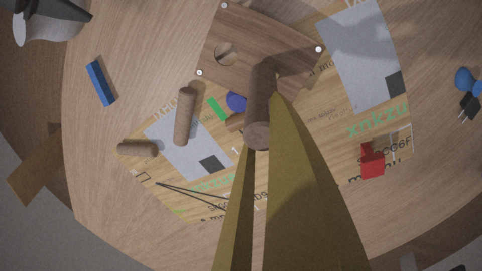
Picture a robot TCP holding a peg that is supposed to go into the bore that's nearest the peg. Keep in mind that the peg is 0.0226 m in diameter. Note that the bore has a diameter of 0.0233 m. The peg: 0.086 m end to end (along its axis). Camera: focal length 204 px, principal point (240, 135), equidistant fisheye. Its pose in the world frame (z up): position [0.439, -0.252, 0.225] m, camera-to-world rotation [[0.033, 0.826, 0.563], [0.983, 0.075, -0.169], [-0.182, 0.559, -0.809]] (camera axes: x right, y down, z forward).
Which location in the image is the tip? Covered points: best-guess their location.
(262, 73)
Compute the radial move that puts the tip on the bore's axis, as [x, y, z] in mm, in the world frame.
[1.7, 3.1, 0.0]
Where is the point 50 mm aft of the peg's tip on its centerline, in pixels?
(262, 103)
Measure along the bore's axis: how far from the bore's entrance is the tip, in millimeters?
Hard to tell from this far: roughly 0 to 12 mm. A closer look would help.
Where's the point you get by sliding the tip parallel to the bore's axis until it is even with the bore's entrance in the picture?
(263, 71)
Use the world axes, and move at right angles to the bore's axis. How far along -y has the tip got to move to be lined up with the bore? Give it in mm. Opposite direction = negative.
-3.1
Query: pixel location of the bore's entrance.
(266, 73)
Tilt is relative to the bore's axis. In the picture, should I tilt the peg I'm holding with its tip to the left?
No
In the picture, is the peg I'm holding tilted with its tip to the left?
Yes
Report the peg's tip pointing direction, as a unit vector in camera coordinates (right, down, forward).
[0.09, -0.68, 0.73]
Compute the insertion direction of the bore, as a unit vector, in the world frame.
[0.00, 0.00, -1.00]
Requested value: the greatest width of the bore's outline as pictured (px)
25 px
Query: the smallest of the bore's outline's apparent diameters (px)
23 px
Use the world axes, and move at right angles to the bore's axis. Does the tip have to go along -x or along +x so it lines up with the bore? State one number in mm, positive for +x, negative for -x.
1.7
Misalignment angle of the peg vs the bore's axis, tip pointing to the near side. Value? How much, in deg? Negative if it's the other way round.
7
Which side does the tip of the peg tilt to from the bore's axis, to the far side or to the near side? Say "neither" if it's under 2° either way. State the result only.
Near side
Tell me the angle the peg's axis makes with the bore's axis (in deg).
10°
